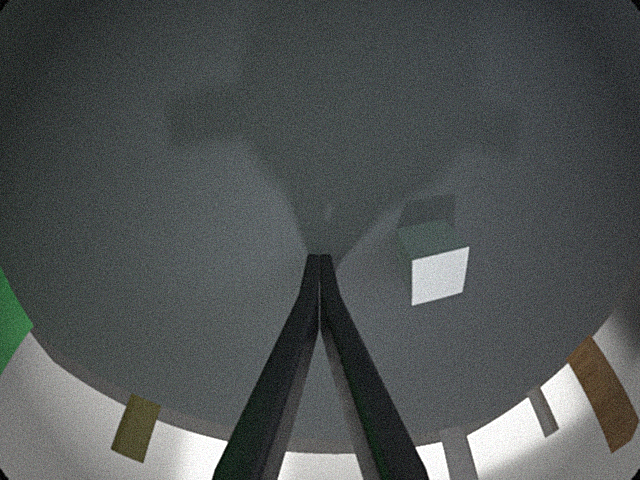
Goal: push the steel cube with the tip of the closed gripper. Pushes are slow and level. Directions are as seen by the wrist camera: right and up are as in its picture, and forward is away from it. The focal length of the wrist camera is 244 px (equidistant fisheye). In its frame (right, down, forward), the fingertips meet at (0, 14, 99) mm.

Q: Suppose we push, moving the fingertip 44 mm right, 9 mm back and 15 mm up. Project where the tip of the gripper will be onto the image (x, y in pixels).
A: (429, 236)

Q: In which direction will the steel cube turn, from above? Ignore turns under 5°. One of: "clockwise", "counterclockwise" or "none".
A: clockwise
